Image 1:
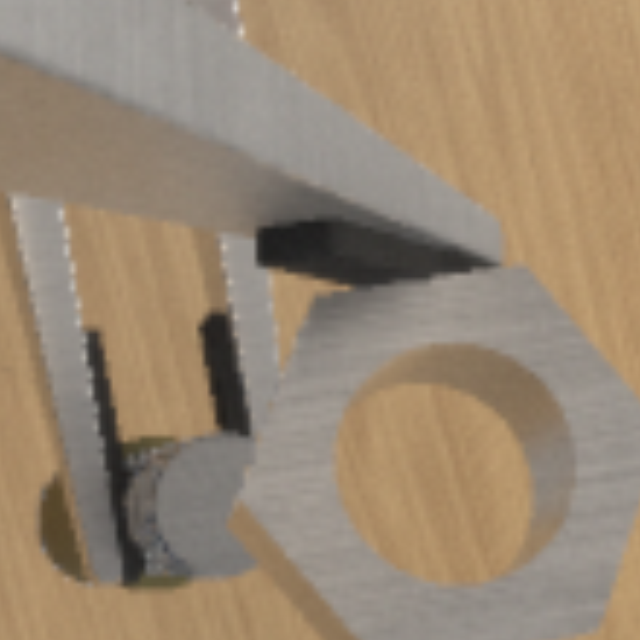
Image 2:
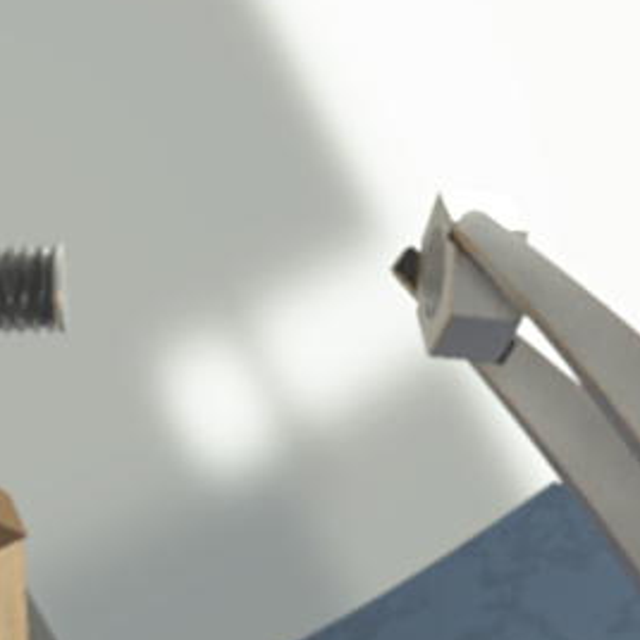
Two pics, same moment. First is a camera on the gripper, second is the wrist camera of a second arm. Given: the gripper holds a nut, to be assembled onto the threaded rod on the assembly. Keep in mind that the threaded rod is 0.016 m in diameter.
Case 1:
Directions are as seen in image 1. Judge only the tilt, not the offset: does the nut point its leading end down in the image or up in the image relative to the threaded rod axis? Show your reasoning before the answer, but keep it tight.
Leading end at (423, 493)
10 mm back along its center line: (447, 471)
If it were straight, that would be at (467, 488)
The difference has a component of 17.2 px up in the image
At about 14.52 px/mm, that's 17.2 / 14.52 = 1.2 mm
Its back end leans asin(1.2 / 10) = 7° that way, so its leading end points down in the image
So: down

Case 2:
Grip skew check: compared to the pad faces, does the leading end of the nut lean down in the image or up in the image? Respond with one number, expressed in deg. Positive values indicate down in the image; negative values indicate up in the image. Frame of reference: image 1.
6

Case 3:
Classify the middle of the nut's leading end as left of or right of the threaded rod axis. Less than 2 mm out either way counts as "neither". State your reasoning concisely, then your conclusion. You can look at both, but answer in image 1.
Leading end at (423, 493), threaded rod at (221, 505)
Gap along the axis ≈ 66.4 mm
Pushed straight on, it lands at (232, 512)
Its miss has a component of 11.0 px right
Scale that way ≈ 9.16 px/mm
Offset = 11.0 / 9.16 = 1.2 mm
So: neither

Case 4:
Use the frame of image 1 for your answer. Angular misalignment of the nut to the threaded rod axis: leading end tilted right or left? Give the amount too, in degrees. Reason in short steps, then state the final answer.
Leading end at (423, 493)
10 mm back along its center line: (447, 471)
If it were straight, that would be at (467, 488)
The difference has a component of 19.7 px left
At about 13.75 px/mm, that's 19.7 / 13.75 = 1.4 mm
Its back end leans asin(1.4 / 10) = 8° that way, so its leading end points right
So: 8° right

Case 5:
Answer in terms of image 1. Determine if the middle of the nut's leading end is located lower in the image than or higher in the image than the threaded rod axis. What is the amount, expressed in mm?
0.8 mm lower

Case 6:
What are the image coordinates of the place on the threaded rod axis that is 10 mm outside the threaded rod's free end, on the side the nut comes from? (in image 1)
(242, 503)

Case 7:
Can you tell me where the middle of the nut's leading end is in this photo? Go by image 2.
(433, 272)

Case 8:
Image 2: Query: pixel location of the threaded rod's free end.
(64, 288)

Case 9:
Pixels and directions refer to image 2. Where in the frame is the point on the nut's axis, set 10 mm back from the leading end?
(484, 277)

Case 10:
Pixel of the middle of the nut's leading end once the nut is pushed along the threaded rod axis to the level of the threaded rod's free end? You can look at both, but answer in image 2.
(64, 282)
